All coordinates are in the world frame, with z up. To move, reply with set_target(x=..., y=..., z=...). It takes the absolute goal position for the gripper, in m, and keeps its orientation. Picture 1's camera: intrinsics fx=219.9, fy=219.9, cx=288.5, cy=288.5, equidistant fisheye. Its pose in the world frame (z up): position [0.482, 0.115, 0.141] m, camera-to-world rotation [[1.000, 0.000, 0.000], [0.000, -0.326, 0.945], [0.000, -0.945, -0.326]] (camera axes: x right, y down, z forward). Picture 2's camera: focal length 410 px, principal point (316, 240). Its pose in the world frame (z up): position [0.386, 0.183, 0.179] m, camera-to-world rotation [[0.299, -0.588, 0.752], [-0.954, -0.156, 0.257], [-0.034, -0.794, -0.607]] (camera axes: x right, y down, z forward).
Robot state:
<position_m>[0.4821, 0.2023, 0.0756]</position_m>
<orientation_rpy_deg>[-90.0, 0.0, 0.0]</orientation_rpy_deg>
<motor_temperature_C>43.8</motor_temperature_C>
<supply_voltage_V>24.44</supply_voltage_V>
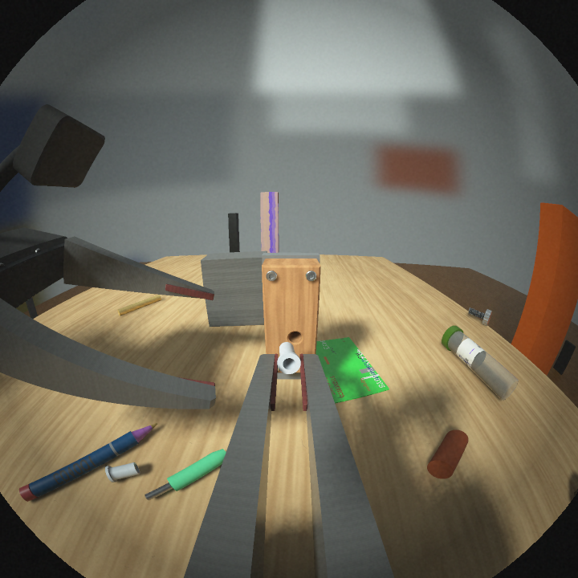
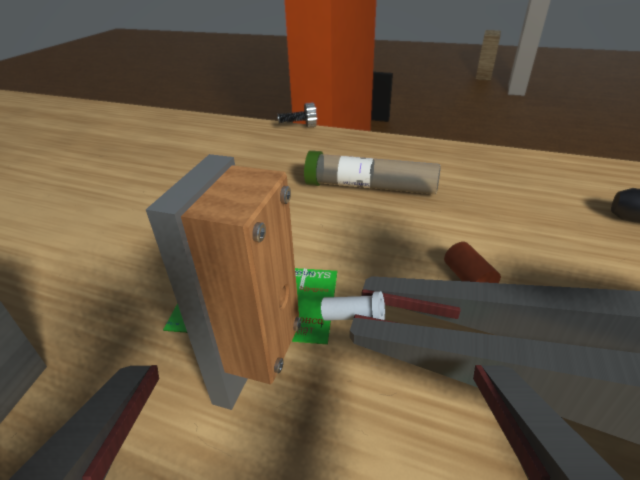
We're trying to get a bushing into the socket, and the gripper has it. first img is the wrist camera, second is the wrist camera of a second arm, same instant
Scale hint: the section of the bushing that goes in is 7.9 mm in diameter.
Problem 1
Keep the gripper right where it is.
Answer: set_target(x=0.4821, y=0.2023, z=0.0756)
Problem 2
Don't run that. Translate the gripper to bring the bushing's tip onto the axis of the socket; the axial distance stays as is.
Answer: set_target(x=0.4873, y=0.2023, z=0.0716)
